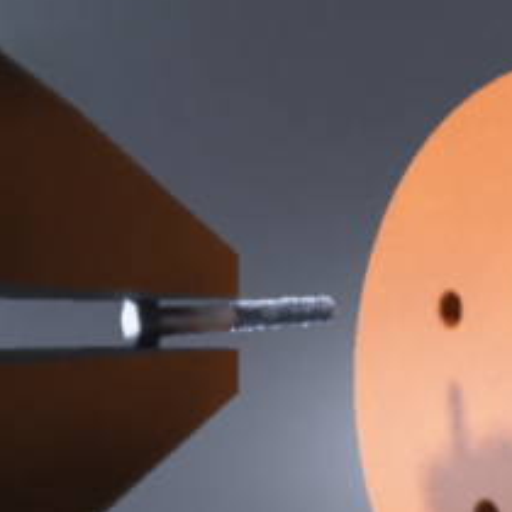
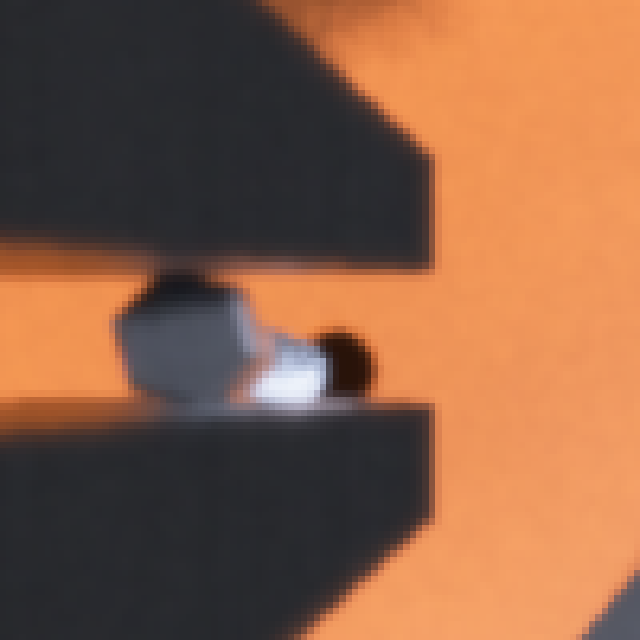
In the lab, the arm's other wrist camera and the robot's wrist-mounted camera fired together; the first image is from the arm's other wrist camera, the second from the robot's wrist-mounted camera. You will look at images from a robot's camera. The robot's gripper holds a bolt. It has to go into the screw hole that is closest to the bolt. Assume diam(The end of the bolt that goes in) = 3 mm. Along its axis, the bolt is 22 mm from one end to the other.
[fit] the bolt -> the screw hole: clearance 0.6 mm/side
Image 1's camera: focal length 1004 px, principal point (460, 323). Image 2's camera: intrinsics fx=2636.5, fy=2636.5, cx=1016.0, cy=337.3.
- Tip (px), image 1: (328, 309)
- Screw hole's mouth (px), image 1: (449, 309)
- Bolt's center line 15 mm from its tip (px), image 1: (195, 319)
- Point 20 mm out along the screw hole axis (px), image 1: (297, 308)
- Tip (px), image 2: (292, 372)
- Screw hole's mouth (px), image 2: (330, 369)
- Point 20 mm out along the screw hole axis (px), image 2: (235, 375)
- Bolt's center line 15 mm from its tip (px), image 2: (220, 349)
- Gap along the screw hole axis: 15 mm
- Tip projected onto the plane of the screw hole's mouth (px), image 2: (358, 368)
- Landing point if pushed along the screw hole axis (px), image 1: (442, 310)

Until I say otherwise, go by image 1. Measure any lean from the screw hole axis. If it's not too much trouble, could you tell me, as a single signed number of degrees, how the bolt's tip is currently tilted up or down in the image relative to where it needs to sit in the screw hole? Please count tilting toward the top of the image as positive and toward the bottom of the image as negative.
+4°

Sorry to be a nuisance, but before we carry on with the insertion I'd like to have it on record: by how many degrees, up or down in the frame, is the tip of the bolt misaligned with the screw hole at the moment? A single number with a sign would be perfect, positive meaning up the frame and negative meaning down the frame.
+4°

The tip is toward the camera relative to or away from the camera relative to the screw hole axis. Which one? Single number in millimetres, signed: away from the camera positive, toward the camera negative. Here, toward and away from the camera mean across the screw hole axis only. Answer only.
1

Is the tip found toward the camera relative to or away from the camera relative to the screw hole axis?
Away

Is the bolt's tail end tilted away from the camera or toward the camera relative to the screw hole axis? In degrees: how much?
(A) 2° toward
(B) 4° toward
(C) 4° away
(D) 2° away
D

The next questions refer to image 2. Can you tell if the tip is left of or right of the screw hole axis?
Right
